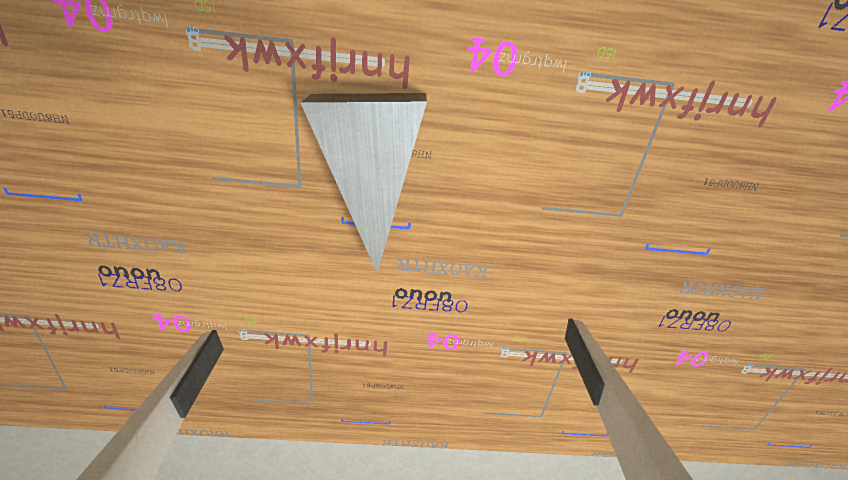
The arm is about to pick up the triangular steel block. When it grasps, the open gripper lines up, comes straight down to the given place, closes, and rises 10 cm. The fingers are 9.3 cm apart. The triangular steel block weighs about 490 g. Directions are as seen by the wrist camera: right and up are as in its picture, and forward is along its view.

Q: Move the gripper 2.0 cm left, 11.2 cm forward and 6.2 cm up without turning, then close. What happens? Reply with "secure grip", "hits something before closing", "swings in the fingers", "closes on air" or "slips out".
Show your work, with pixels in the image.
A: Open fingertips: [288, 176] and [457, 170]
Their height above the table: 0.9 cm
Way in: clear.
The fingers overlap it by 1.2 cm from their tips.
Width at the pads: 3.7 cm
Once gripped, the pads press on it about 15° from head-on.
Weight: about 490 g
Center of mass: [371, 161], 0.7 cm horizontally from the middle of where it's gripped
The pads can hold that.
Answer: secure grip
